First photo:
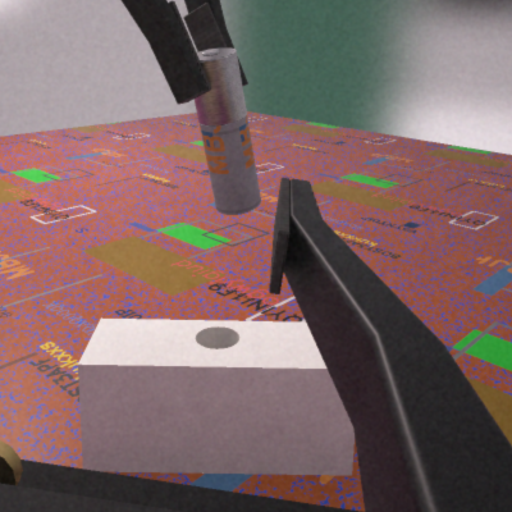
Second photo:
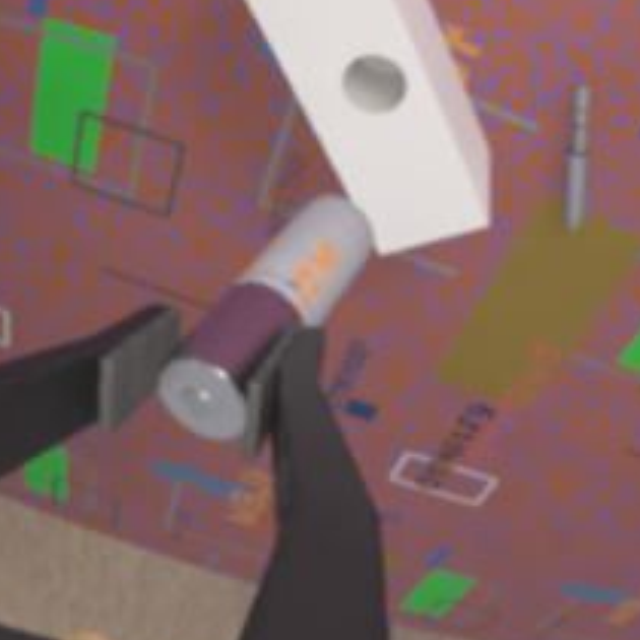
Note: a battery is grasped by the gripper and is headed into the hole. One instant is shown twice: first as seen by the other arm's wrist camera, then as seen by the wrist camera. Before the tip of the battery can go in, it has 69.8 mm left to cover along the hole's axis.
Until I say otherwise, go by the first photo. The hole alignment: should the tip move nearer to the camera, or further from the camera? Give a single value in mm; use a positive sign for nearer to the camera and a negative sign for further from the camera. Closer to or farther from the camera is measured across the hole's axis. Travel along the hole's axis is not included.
-5.3
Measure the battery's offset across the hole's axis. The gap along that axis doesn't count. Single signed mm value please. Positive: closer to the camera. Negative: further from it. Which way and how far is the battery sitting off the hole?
5.3
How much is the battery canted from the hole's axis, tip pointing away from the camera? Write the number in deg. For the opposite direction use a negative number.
10
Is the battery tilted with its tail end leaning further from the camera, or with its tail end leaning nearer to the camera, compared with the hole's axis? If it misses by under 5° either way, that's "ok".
nearer
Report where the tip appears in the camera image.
(238, 204)
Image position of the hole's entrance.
(217, 337)
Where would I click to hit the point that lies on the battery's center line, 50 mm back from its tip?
(219, 100)
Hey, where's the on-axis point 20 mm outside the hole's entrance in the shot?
(218, 299)
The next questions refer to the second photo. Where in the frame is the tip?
(337, 231)
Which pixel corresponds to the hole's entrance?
(374, 84)
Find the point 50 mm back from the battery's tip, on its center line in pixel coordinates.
(247, 341)
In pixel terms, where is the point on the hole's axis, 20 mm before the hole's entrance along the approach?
(366, 111)
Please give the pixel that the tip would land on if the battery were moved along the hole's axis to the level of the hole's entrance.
(371, 112)
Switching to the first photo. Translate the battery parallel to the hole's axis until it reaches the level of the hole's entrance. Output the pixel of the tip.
(236, 343)
